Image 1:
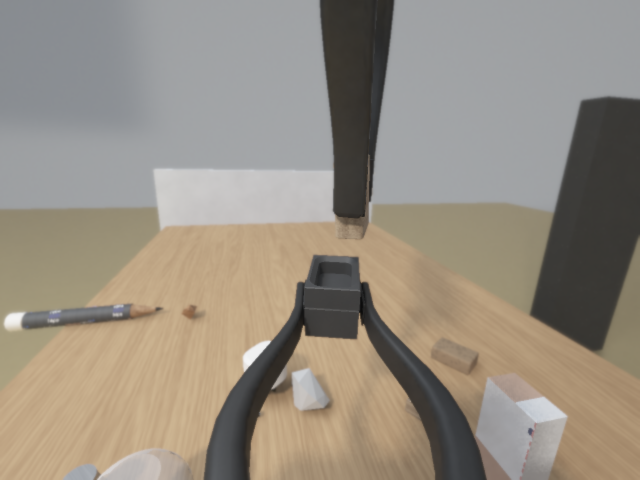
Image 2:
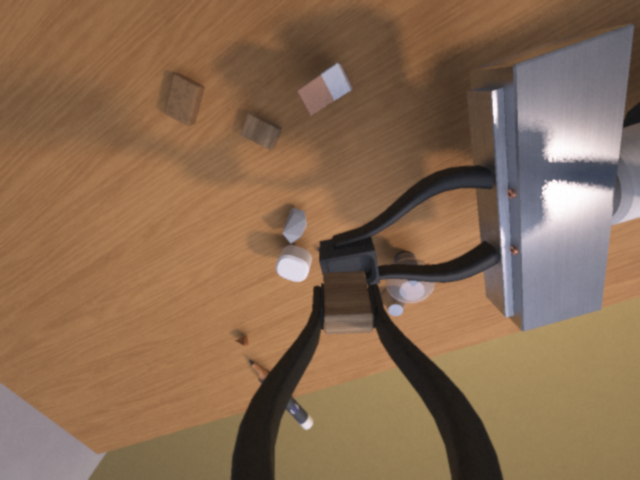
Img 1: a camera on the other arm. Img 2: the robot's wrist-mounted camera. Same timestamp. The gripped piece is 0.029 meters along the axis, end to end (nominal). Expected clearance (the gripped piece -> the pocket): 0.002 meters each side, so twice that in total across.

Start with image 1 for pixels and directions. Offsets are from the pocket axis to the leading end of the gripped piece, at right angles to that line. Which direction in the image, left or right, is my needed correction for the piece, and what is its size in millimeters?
Left, 7.2 mm
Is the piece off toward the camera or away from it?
away
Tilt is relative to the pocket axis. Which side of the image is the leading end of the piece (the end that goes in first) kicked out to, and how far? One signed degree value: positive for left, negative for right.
-3°
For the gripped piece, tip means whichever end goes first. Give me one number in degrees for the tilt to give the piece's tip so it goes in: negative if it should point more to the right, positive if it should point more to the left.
+3°
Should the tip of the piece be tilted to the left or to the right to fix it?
The tip should be tilted to the left.
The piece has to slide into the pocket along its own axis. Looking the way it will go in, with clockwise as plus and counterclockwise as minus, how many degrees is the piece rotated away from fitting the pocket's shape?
+9°
